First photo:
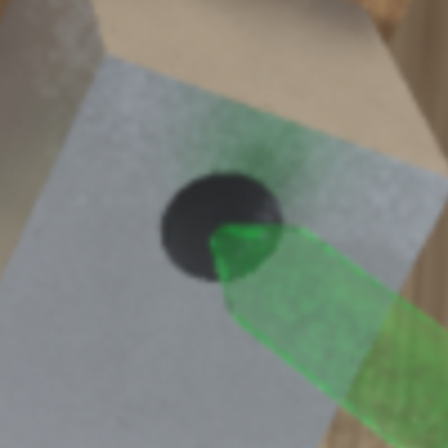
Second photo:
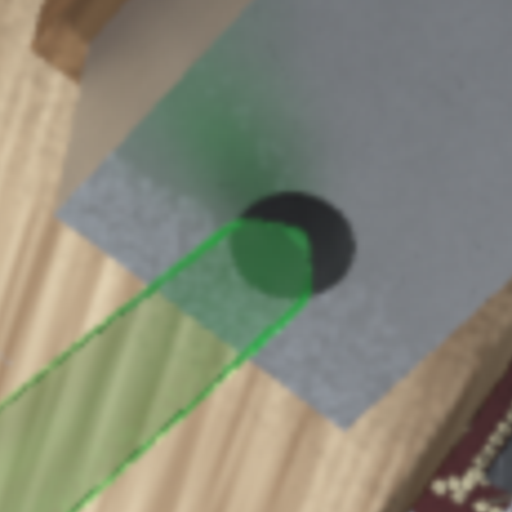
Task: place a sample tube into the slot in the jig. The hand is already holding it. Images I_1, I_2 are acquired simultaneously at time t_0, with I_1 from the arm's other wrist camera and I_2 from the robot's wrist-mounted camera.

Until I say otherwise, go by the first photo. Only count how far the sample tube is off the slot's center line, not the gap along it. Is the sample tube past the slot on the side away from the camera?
Yes

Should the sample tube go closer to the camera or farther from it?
Closer

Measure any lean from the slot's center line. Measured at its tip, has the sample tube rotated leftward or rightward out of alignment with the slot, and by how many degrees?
Leftward, 21°

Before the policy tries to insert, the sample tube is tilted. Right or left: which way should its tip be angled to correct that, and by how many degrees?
Right, 21 degrees

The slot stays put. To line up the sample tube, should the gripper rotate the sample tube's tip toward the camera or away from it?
Rotate the tip 6° away from the camera.

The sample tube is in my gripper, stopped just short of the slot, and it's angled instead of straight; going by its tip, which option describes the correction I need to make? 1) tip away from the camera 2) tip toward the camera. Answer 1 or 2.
1
